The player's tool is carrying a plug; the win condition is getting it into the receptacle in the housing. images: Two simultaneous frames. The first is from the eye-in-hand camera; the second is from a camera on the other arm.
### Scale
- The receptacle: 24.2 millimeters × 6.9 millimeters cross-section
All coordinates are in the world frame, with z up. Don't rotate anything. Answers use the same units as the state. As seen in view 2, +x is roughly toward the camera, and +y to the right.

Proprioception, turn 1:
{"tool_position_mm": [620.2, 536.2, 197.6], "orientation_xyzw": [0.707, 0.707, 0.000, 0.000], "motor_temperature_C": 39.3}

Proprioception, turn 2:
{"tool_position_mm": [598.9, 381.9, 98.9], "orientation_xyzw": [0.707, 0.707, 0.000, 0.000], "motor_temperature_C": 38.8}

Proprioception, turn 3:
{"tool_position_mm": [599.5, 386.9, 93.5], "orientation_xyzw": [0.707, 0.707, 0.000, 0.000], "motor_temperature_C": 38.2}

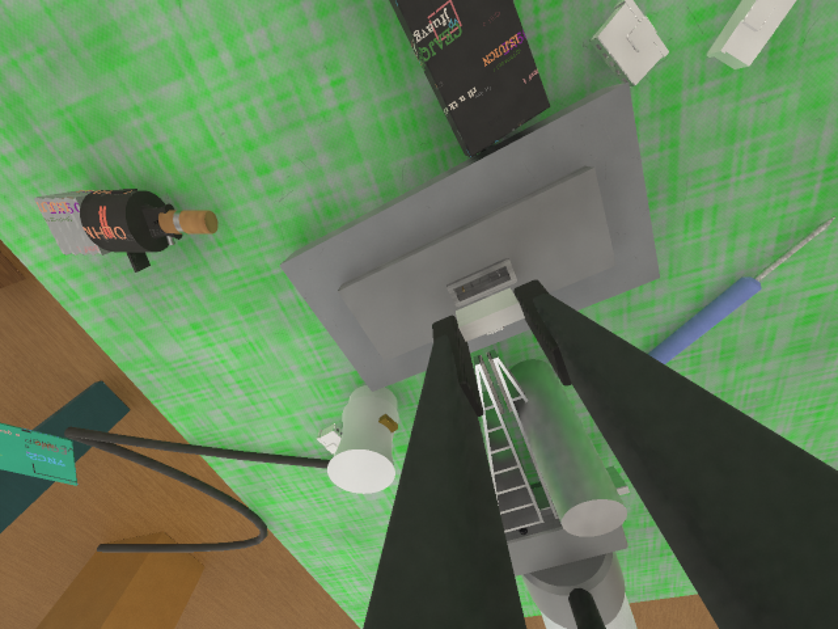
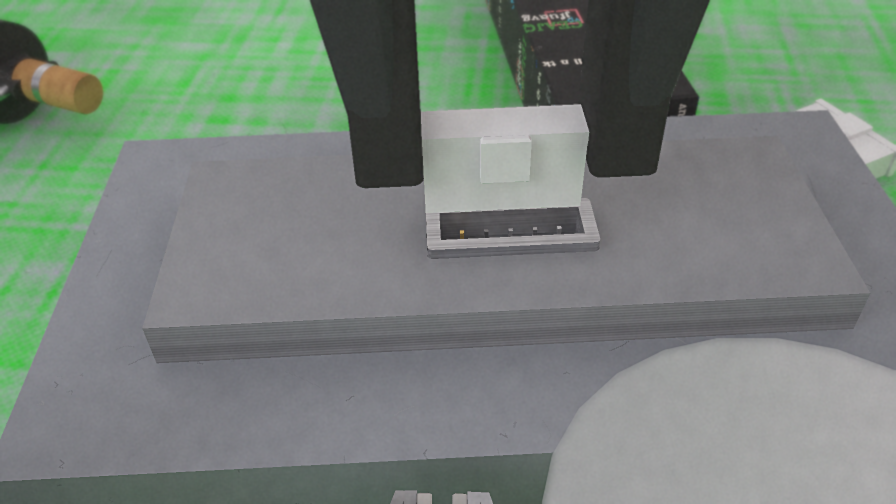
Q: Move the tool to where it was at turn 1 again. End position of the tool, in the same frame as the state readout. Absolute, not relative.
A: [620.2, 536.2, 197.6]
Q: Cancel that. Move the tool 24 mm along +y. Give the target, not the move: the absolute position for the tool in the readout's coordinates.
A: [599.5, 410.9, 93.5]
